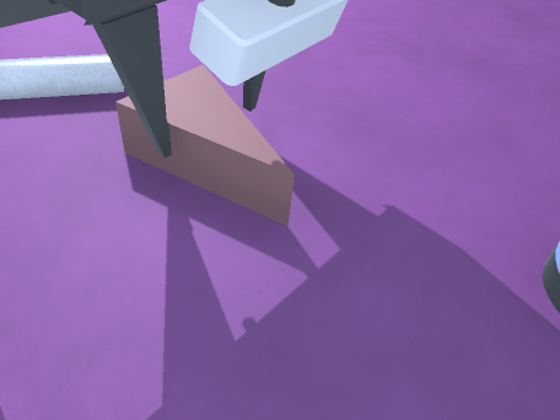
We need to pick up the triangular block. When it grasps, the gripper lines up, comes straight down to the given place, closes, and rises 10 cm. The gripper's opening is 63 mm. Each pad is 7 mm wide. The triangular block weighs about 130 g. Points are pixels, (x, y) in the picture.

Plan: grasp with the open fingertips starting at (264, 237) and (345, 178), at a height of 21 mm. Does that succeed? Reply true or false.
false
